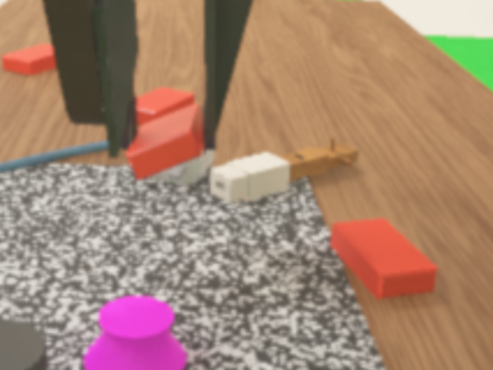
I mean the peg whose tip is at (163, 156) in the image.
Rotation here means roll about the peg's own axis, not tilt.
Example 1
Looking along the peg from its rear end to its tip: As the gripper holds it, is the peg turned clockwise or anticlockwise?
Clockwise
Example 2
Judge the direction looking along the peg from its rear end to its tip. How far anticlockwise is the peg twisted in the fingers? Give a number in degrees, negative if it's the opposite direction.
-22
